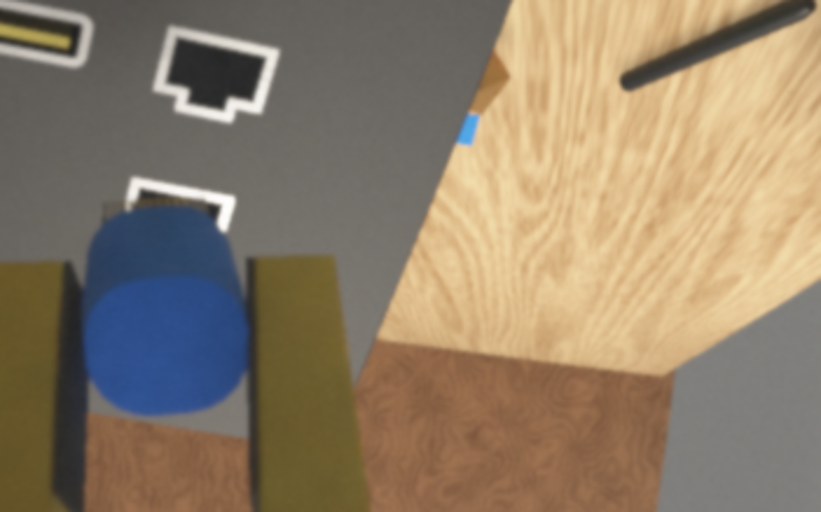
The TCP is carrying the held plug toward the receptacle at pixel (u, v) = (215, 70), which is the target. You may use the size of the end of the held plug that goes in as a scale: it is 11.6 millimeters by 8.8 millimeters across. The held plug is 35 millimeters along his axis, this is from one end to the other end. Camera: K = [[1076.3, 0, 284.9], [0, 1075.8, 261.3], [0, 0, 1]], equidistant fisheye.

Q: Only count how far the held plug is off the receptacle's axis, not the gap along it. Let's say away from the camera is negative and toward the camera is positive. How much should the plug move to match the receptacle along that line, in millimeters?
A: +10.1 mm

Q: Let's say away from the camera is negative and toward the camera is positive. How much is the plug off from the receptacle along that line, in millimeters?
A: -10.1 mm

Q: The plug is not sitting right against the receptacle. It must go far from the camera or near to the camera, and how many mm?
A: Near to the camera, by 10.1 mm.

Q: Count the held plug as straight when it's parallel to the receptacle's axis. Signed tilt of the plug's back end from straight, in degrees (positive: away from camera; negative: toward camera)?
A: -16°

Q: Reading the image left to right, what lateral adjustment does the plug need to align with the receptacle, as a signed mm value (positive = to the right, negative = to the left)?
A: +6.7 mm

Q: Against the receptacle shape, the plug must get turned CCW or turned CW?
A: CW

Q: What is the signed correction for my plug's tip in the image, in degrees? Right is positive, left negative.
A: 3°

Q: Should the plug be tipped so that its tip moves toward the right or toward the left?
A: Its tip should move toward the right.
